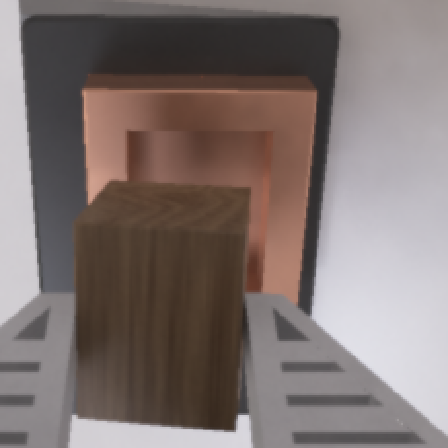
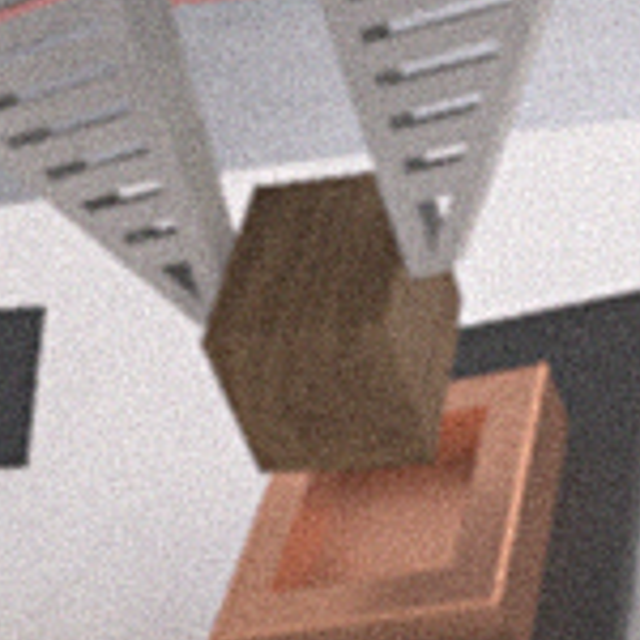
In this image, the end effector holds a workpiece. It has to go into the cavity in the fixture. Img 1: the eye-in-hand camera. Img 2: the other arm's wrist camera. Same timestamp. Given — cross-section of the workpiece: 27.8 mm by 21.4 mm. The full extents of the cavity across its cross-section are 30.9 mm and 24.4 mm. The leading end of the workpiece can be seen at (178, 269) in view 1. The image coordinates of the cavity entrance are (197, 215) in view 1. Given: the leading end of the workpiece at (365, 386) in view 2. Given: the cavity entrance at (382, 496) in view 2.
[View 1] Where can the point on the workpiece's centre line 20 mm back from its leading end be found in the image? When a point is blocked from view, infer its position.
(158, 324)
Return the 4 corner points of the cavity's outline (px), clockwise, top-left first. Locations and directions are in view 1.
(125, 129), (273, 130), (262, 292), (128, 292)
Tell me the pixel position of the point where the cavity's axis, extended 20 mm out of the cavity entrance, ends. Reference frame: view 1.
(202, 271)
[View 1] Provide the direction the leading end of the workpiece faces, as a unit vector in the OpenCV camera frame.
[0.13, -0.28, 0.95]
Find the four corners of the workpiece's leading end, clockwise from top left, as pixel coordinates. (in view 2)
(304, 316), (464, 301), (434, 465), (260, 476)
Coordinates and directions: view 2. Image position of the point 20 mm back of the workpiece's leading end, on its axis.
(319, 262)
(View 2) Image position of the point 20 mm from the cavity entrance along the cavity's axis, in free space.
(320, 373)
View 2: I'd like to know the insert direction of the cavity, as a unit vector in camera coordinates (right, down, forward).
[0.36, 0.77, 0.53]
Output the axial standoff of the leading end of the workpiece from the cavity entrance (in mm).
15.3 mm
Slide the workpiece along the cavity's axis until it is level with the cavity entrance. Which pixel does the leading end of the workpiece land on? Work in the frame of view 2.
(410, 479)
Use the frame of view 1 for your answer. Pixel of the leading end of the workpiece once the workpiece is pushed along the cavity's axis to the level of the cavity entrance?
(176, 227)
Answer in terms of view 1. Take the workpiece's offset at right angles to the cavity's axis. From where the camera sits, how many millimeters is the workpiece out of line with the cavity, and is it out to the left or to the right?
3.7 mm, to the left
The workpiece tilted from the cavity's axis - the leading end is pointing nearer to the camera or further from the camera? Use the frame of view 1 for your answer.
further
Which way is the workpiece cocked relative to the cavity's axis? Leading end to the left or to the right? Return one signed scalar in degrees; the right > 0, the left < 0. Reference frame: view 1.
8
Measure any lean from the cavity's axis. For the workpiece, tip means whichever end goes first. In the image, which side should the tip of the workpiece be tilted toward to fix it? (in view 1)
Left
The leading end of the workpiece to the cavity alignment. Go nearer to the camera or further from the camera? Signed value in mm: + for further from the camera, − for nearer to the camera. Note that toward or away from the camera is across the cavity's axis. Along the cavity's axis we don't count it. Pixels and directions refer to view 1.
-2.1
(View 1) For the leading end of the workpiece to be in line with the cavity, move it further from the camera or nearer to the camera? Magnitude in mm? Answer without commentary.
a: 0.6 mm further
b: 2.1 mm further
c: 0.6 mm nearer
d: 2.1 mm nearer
d
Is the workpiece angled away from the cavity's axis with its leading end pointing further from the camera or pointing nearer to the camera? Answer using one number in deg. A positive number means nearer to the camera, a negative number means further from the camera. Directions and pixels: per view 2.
-11
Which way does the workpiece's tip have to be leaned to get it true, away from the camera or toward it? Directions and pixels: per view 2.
Toward
